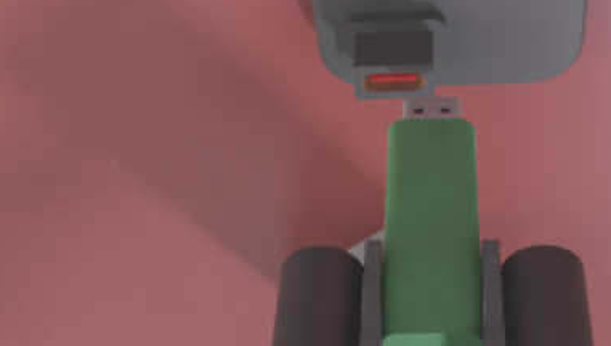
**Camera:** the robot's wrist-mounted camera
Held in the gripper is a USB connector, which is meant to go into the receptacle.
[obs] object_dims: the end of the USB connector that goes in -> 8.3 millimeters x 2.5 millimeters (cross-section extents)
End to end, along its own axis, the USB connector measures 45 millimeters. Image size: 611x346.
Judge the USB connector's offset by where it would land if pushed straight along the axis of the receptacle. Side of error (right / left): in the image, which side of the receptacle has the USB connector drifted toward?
Right
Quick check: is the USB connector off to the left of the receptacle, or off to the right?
It's off to the right.
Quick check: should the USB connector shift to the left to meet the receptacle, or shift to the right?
It should shift to the left.
